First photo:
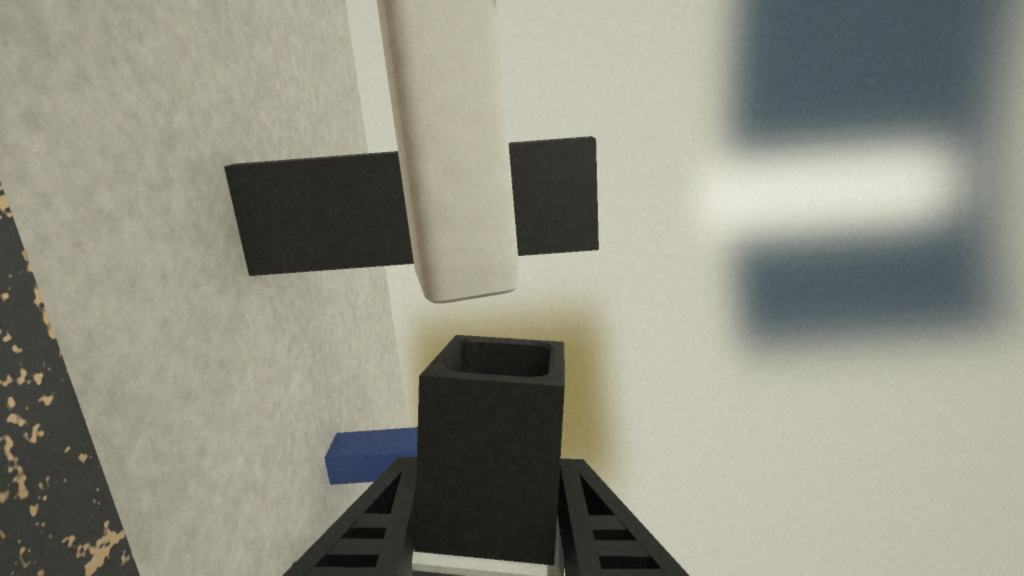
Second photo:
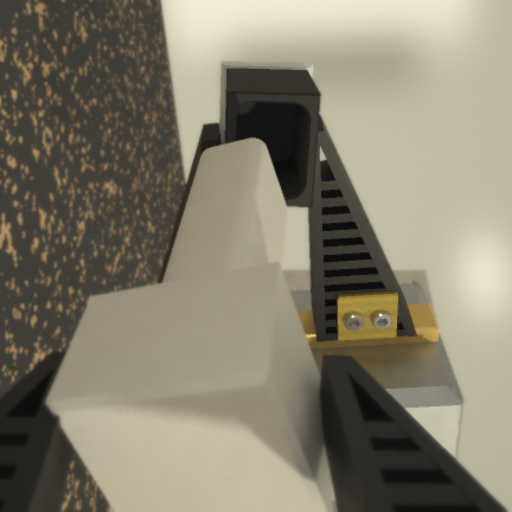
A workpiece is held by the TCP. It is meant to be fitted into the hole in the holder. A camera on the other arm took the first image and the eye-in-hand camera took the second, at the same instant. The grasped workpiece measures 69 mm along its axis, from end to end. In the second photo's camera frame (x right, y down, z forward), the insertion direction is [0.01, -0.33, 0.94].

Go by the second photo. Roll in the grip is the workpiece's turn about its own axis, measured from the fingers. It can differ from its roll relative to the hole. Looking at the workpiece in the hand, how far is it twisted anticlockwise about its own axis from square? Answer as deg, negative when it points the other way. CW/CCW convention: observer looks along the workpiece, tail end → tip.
20.4
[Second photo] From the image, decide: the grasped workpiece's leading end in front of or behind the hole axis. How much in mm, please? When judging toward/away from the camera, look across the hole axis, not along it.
Behind, 2.0 mm
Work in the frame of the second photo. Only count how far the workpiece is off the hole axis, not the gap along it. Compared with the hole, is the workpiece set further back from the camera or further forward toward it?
Further back
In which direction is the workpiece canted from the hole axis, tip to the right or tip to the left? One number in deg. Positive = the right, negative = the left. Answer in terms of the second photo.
8.3
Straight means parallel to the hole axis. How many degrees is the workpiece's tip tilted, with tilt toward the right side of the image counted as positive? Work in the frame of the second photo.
8.3°
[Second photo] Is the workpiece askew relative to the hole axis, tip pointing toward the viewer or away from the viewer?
Toward
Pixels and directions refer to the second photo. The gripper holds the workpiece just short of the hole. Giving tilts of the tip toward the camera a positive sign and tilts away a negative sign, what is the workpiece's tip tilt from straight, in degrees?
+10.3°
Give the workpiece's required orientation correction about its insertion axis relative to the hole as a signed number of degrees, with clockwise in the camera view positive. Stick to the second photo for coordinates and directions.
19.5°
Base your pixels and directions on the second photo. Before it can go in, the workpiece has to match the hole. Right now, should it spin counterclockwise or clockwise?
clockwise
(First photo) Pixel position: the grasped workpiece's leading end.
[464, 280]
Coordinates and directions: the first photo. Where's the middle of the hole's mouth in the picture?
[501, 355]
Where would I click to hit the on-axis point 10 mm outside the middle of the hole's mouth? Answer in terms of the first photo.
[504, 295]
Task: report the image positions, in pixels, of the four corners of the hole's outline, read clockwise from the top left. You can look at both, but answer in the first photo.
[465, 337], [551, 343], [548, 377], [439, 369]
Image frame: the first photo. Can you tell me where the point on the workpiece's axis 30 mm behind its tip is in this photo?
[441, 80]
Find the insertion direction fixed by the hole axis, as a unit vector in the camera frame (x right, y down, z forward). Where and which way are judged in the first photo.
[-0.04, 0.99, 0.12]
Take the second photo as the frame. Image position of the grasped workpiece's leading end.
[244, 182]
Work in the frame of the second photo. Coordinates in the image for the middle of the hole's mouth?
[270, 151]
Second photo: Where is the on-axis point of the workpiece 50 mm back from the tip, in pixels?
[213, 357]
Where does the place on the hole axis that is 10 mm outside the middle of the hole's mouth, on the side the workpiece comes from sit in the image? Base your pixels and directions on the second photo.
[273, 165]
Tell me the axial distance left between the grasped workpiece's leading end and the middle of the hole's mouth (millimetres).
12.5 mm
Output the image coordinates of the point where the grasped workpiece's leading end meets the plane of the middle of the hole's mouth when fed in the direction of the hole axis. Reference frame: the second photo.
[243, 163]
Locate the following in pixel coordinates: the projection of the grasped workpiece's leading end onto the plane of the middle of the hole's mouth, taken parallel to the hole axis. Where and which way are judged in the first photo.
[461, 357]
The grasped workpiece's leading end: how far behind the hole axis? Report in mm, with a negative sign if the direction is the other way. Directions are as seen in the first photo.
-2.3
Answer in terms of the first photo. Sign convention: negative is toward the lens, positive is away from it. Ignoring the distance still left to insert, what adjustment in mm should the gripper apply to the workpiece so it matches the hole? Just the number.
2.3
